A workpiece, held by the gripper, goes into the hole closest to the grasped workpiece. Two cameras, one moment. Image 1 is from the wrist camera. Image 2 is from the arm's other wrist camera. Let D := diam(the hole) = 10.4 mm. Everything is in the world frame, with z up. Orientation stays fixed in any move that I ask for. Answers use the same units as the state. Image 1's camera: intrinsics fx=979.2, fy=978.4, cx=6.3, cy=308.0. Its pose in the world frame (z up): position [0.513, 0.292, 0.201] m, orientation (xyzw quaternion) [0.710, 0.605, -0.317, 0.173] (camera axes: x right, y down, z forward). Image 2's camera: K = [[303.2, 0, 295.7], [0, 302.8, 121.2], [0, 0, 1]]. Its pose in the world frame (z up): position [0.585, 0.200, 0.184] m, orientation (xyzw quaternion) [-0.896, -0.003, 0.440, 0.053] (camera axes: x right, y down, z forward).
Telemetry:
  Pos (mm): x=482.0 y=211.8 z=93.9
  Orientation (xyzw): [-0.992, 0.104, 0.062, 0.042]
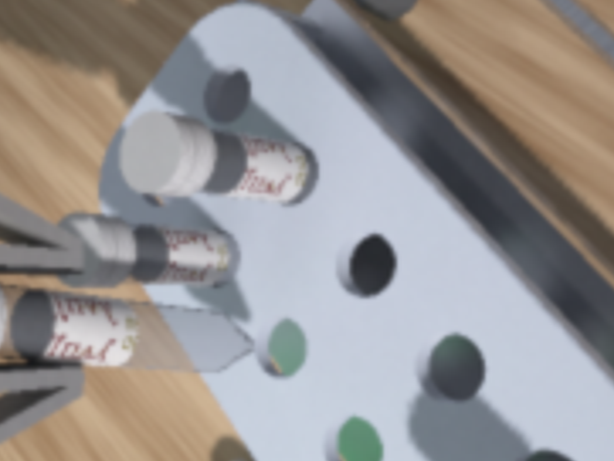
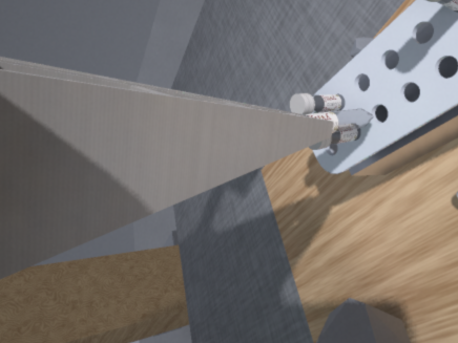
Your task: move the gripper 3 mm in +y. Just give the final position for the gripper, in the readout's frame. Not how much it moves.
x=482.0 y=214.8 z=93.9

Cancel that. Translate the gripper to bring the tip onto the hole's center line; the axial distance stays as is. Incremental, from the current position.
x=0.6 y=1.0 z=0.1
